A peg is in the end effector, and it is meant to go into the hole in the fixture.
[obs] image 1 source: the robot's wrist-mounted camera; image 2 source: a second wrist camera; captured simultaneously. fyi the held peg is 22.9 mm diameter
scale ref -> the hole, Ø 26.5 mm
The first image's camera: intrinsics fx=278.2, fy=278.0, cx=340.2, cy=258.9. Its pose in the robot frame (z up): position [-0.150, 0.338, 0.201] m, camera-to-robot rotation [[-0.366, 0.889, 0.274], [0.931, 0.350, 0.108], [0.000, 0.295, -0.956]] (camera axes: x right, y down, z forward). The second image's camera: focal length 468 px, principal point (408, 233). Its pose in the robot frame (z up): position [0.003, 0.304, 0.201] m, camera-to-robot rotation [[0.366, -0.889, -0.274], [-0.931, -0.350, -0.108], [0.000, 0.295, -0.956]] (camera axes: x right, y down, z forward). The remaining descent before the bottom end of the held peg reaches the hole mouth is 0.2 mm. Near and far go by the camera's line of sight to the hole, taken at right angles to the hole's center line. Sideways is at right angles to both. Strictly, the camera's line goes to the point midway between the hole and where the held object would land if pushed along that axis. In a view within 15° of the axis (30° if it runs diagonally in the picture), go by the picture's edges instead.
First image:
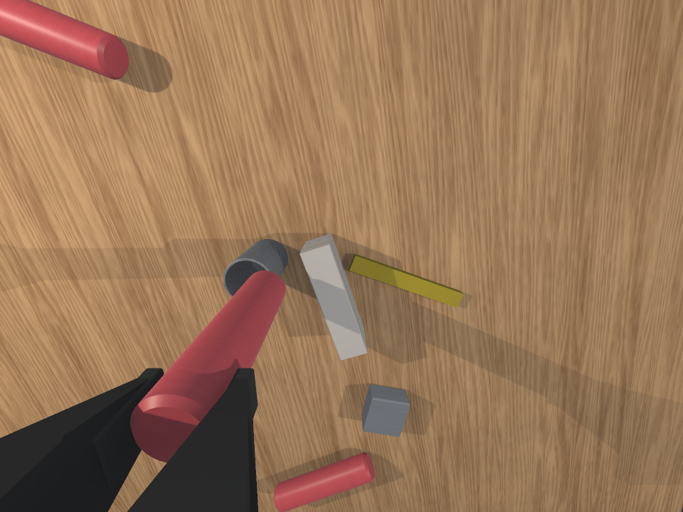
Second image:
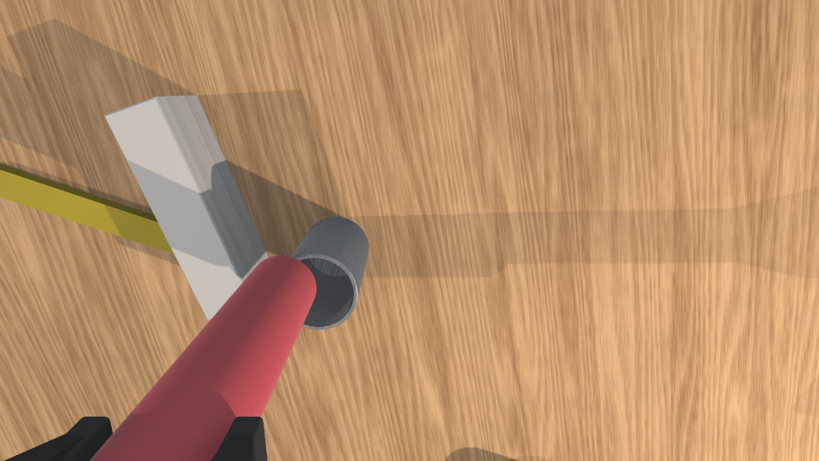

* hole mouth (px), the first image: (247, 282)
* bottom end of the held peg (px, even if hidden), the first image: (266, 287)
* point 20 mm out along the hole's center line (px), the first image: (235, 296)
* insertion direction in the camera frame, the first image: [0.00, -0.29, 0.96]
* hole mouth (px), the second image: (316, 293)
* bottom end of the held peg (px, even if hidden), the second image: (284, 284)
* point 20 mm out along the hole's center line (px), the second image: (304, 320)
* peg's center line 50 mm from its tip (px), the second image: (233, 365)
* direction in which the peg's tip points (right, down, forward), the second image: [0.00, -0.29, 0.96]
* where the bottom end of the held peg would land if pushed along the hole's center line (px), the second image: (284, 284)
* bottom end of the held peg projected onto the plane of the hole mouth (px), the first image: (266, 287)
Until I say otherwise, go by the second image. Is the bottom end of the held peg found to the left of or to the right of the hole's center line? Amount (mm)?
left, 11 mm
